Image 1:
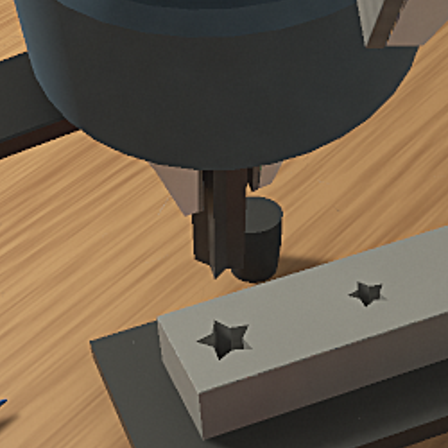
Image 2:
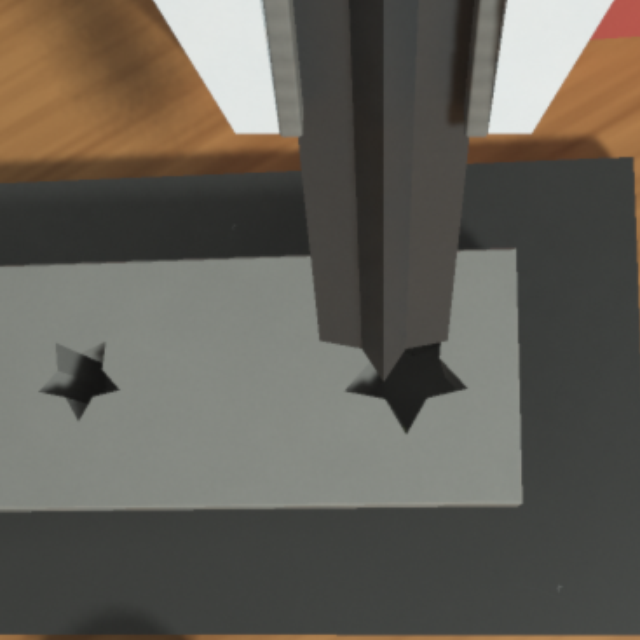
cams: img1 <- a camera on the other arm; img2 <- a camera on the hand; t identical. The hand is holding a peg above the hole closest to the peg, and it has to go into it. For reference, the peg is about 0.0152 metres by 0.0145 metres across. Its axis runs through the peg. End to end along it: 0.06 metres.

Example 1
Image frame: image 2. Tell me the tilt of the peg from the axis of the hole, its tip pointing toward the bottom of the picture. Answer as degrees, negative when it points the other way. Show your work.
Tip at (383, 327)
30 mm back along its center line: (383, 163)
If it were straight, that would be at (351, 266)
The difference has a component of 109.1 px toward the top of the picture
At about 10.38 px/mm, that's 109.1 / 10.38 = 10.5 mm
Its top leans asin(10.5 / 30) = 20° that way, so its tip points toward the bottom of the picture
Answer: +20

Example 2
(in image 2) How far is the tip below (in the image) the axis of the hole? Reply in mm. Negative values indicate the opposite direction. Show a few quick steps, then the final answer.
Tip at (383, 327), hole at (405, 369)
Gap along the axis ≈ 34.7 mm
Pushed straight in, it lands at (405, 369)
Its miss has a component of 0.6 px toward the top of the picture
Scale that way ≈ 6.46 px/mm
Offset = 0.6 / 6.46 = 0.1 mm
Answer: -0.1

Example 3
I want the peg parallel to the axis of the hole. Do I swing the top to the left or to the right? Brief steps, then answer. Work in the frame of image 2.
Tip at (383, 327)
30 mm back along its center line: (383, 163)
If it were straight, that would be at (351, 266)
The difference has a component of 29.1 px to the right
At about 10.61 px/mm, that's 29.1 / 10.61 = 2.7 mm
Its top leans asin(2.7 / 30) = 5° that way, so its tip points to the left
Answer: left
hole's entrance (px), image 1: (226, 339)
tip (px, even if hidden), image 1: (220, 258)
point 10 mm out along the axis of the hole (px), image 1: (224, 317)
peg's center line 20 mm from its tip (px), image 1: (220, 224)
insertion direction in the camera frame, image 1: [0.15, 0.76, 0.64]
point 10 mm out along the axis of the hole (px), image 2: (400, 359)
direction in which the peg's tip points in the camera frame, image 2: [0.00, 0.46, 0.89]
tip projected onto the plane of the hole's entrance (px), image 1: (226, 339)

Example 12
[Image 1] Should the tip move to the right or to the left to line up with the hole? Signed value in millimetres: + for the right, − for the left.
0.0
